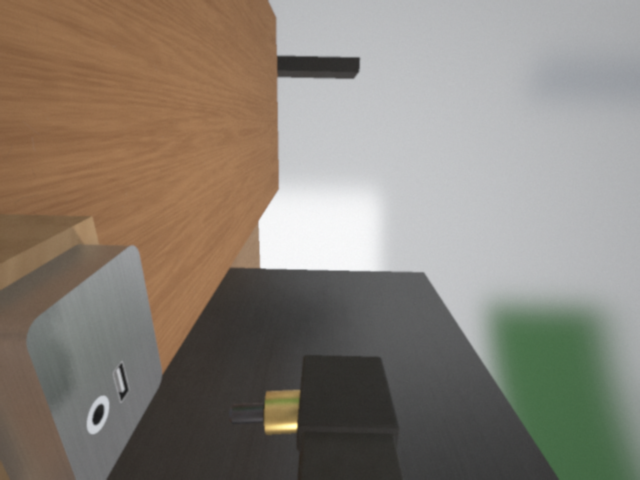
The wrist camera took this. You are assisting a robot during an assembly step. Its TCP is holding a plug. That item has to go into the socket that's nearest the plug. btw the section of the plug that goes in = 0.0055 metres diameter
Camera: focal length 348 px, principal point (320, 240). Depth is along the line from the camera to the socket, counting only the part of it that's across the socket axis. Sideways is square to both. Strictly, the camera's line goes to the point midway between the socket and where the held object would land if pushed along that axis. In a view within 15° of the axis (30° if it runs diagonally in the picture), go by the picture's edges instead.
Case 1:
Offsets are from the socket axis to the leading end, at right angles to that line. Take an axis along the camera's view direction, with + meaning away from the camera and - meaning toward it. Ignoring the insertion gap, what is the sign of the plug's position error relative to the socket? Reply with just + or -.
+
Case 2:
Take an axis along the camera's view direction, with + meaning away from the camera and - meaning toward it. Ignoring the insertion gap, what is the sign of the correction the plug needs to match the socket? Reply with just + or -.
-
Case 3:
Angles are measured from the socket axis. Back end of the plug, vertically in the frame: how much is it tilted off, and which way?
4°, up
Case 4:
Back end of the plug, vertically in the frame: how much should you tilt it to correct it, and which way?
4°, down
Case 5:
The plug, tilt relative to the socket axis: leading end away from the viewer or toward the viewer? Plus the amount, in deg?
1 degree toward
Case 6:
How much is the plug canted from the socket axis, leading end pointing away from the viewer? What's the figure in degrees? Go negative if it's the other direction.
-1
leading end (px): (230, 414)
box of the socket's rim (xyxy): [91, 403, 104, 425]
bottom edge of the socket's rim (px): (95, 425)
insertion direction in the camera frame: [-1.00, -0.02, 0.00]
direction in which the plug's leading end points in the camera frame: [-1.00, 0.02, -0.05]
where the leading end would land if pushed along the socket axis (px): (101, 410)
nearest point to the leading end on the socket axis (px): (229, 417)
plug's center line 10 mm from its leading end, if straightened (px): (263, 414)
